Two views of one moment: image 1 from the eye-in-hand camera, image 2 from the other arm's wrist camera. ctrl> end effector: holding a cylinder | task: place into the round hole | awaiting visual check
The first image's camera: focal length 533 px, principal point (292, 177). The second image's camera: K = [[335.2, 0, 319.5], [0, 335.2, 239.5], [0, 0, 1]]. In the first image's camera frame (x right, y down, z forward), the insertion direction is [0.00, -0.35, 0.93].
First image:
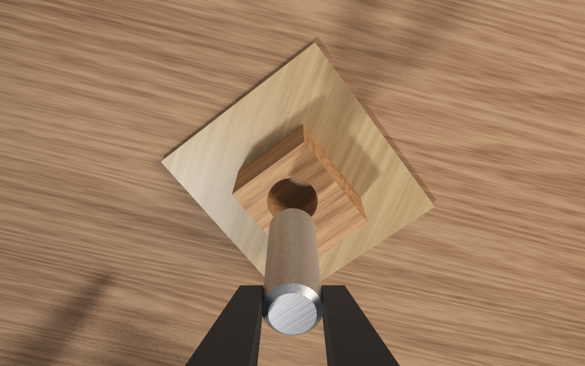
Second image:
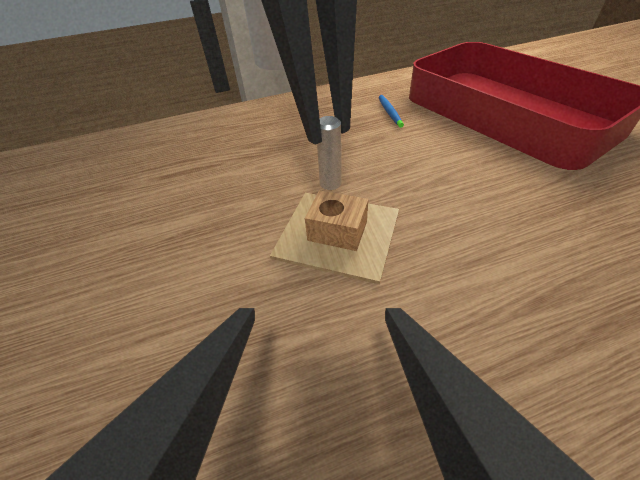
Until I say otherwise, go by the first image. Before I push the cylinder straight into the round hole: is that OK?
Yes. It's lined up and straight, so push it straight in.
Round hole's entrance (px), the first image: (292, 201)
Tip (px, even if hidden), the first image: (292, 227)
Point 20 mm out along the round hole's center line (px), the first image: (292, 222)
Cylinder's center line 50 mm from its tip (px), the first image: (292, 307)
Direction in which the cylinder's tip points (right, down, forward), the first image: [0.00, -0.35, 0.93]
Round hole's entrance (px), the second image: (331, 207)
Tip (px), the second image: (330, 184)
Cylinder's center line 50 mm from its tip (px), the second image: (328, 125)
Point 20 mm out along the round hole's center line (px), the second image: (330, 188)
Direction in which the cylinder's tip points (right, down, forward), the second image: [0.05, 0.68, 0.73]
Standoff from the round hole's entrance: 24 mm
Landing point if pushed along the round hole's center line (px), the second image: (331, 207)
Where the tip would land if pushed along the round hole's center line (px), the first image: (292, 201)
